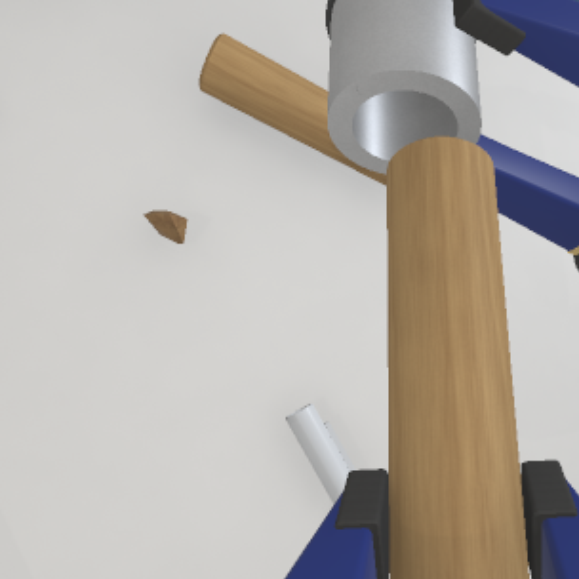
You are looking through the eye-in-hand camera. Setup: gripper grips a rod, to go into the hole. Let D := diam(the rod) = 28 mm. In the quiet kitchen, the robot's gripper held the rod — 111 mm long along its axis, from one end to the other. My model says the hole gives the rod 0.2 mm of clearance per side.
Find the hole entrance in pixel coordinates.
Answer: (405, 129)

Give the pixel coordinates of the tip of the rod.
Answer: (440, 168)

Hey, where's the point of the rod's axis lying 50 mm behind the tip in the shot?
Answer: (448, 346)

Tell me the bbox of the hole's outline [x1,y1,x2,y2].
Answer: [352, 90, 457, 162]

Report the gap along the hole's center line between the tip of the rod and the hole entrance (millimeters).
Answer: 12.4 mm

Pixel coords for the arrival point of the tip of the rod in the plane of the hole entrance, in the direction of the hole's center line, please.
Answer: (438, 130)

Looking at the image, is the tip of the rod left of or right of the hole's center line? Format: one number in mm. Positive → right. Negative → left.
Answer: 8.9

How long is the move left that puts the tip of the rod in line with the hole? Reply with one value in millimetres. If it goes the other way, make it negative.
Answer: 8.9

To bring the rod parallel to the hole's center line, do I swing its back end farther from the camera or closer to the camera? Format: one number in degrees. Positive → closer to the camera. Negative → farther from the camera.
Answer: 0.0

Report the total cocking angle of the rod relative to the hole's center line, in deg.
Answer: 0.0°
